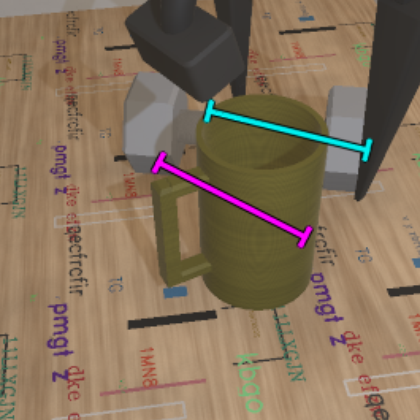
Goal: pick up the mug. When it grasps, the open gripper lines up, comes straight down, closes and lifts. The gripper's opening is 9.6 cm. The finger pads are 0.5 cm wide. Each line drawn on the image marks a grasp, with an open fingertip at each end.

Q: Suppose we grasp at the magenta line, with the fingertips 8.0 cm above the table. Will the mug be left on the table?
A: No.
